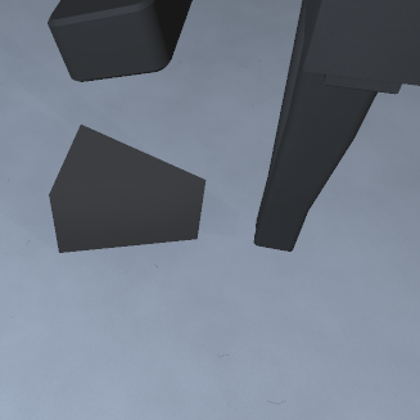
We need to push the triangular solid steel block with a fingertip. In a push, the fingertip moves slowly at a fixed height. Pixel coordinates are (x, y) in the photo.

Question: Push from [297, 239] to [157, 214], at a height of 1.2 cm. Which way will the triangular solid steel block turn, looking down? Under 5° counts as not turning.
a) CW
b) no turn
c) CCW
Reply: b
